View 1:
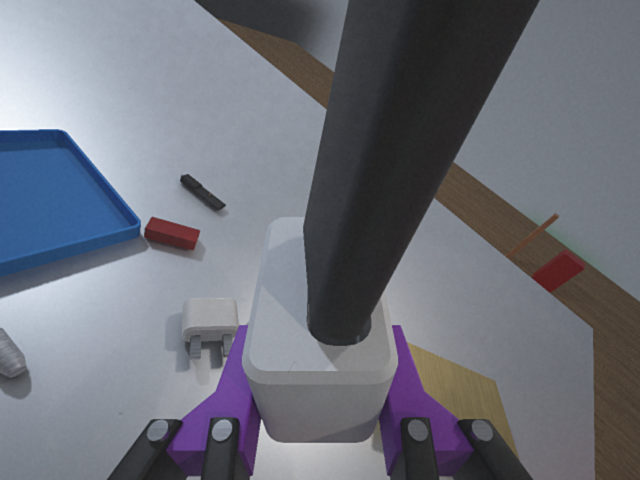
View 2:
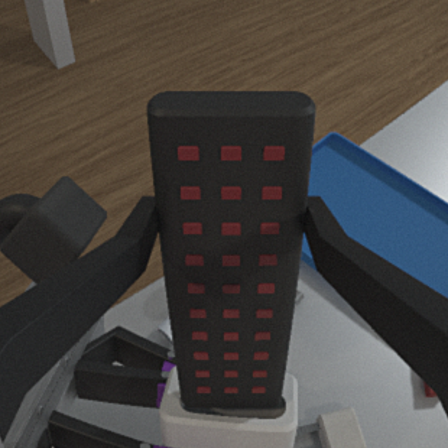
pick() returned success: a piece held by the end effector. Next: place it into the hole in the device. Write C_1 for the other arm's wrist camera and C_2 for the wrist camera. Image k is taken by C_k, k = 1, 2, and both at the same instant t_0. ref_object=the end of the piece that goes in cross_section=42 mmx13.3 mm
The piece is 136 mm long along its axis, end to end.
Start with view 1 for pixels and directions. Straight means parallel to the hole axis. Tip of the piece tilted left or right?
Left
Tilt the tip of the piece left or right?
Right
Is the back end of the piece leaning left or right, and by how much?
Right, 11°
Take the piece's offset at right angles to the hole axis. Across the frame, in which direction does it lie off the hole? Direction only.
left
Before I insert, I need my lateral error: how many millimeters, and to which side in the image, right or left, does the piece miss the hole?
2.1 mm, left
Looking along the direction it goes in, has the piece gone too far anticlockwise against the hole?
Yes
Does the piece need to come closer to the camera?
No.
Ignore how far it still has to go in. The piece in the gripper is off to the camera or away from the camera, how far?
To the camera, 1.1 mm.
